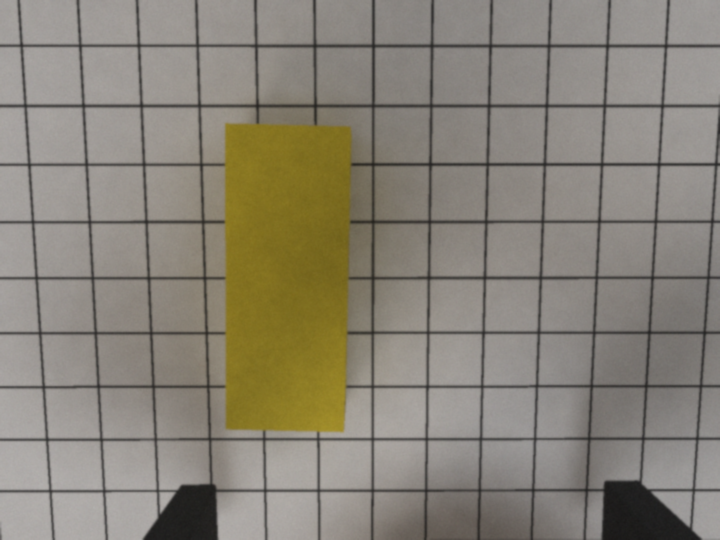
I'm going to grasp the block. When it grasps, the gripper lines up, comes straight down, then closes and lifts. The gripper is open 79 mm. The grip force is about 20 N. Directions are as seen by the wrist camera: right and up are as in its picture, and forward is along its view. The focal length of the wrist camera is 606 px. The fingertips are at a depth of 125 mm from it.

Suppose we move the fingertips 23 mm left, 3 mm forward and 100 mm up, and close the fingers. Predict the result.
The fingers miss it, and close on air.
